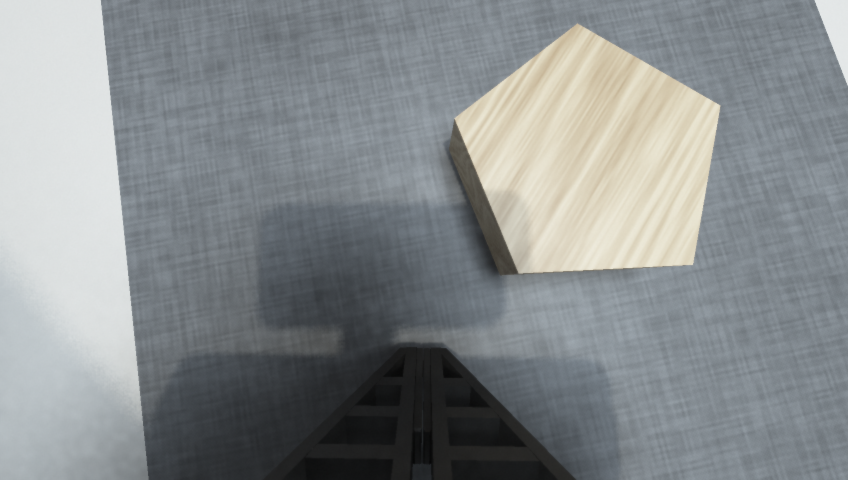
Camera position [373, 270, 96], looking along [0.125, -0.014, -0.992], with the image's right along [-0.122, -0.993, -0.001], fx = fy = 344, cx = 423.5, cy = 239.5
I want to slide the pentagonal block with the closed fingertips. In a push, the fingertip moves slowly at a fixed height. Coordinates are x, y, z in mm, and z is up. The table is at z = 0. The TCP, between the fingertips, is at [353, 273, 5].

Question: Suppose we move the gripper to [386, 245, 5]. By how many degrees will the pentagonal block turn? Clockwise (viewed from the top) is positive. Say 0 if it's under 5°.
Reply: 0

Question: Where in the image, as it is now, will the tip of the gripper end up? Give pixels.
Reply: [509, 222]
